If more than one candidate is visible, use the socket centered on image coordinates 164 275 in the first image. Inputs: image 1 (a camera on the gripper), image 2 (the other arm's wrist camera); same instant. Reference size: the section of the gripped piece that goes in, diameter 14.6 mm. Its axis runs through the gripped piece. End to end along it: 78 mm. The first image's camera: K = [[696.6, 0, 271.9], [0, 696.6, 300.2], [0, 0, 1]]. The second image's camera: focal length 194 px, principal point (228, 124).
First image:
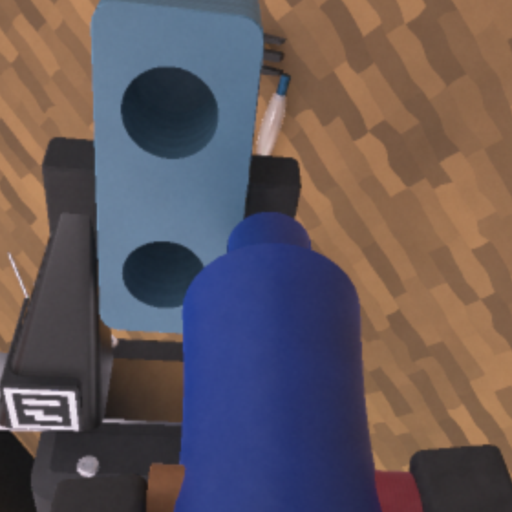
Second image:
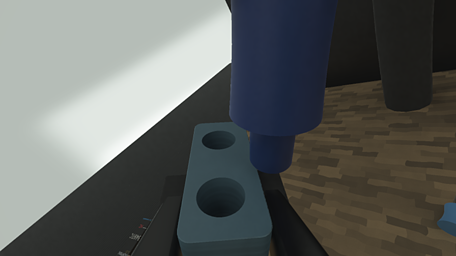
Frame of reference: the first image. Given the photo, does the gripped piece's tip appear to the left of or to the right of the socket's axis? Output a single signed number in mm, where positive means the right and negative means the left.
19
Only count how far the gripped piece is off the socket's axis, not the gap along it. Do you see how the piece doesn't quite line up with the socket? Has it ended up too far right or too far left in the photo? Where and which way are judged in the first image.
It's ended up too far right.
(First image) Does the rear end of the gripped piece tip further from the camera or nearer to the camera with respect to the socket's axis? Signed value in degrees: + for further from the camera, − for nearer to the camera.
1
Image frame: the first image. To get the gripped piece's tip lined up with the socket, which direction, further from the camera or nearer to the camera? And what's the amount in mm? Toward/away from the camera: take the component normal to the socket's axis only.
Further, 10 mm
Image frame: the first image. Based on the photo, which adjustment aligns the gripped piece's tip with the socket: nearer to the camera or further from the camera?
Further
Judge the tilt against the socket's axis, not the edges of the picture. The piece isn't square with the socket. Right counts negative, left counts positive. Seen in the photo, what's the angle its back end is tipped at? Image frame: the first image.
2°
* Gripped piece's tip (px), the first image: (269, 246)
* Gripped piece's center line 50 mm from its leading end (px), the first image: (277, 484)
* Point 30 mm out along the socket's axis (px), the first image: (151, 391)
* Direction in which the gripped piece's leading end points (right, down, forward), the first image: [-0.02, -0.62, 0.78]
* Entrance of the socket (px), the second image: (220, 195)
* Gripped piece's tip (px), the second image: (270, 159)
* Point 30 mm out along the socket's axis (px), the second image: (215, 107)
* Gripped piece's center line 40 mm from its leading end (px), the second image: (278, 37)
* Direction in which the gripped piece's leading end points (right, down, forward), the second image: [0.05, 0.86, 0.51]
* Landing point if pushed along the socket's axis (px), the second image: (269, 168)
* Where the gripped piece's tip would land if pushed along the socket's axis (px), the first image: (267, 233)
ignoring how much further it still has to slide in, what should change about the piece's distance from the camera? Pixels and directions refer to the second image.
make it closer
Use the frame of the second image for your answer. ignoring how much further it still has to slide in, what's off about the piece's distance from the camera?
it's too far
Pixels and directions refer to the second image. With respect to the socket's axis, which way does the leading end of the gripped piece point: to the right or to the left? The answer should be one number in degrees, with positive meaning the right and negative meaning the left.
2
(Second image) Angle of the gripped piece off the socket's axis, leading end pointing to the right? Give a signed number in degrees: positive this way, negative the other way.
2
